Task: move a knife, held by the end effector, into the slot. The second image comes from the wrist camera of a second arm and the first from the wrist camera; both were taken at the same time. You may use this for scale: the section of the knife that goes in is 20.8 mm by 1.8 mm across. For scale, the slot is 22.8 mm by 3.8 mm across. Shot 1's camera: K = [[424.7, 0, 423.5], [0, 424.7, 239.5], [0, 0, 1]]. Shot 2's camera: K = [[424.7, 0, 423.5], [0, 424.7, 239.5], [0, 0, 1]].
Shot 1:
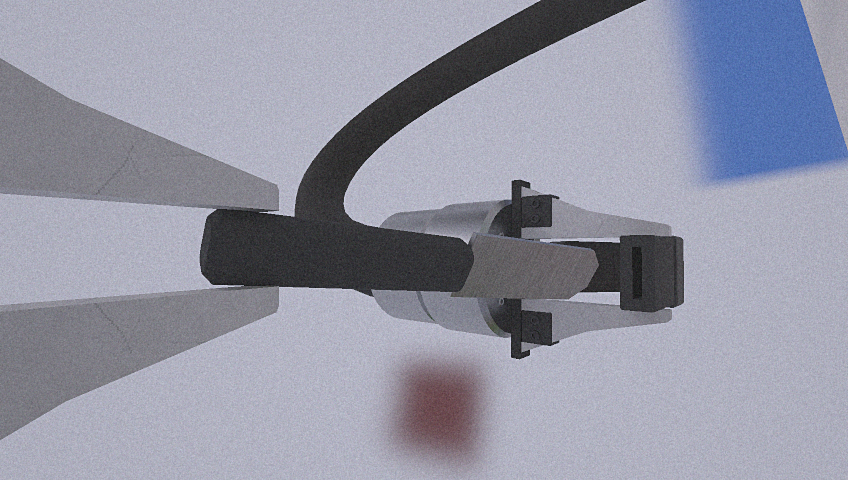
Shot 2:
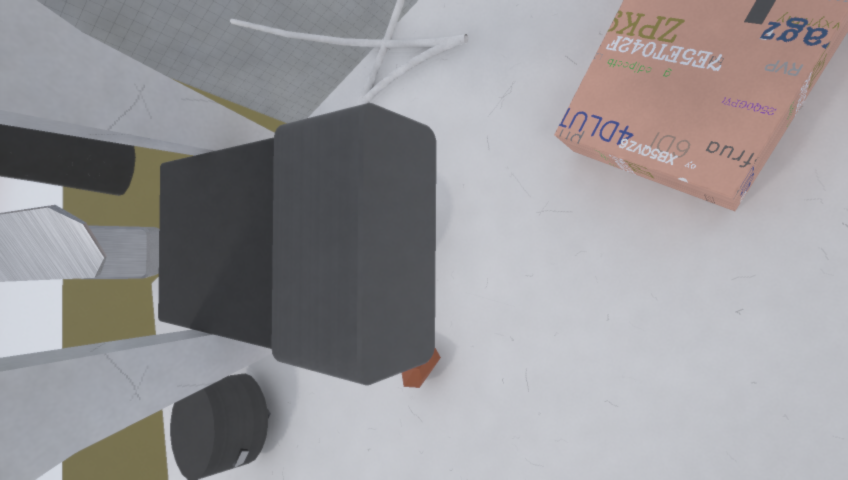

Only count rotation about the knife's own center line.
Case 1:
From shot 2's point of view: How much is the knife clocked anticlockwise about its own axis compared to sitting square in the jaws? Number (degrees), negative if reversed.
+29
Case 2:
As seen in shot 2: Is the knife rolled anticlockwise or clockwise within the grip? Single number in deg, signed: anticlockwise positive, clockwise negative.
+29
